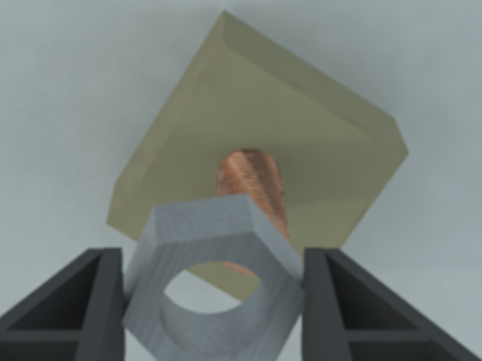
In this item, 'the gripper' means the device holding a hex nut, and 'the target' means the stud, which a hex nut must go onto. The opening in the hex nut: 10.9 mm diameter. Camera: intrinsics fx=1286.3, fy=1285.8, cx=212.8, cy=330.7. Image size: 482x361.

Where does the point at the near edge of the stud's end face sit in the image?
(251, 208)
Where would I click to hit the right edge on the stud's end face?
(288, 241)
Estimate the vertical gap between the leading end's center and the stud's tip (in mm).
36 mm
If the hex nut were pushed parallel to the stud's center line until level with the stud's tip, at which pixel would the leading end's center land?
(212, 156)
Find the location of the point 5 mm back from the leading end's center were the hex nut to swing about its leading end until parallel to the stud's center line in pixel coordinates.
(209, 287)
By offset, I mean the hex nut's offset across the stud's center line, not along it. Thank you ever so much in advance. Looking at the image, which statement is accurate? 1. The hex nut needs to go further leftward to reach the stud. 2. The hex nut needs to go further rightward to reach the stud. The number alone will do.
2
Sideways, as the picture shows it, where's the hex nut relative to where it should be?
Too far left
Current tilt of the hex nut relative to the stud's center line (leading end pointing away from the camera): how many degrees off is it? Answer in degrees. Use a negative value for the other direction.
-6
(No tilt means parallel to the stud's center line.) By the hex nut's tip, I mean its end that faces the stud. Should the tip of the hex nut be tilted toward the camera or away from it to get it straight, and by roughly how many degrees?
Away from the camera, 6°
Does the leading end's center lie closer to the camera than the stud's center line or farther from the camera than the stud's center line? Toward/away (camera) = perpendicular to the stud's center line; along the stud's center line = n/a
Closer
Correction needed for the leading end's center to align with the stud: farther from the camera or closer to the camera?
Farther
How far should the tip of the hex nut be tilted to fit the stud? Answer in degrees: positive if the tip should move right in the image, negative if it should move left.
+4°
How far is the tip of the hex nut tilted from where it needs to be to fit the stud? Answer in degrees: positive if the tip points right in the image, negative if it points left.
-4°
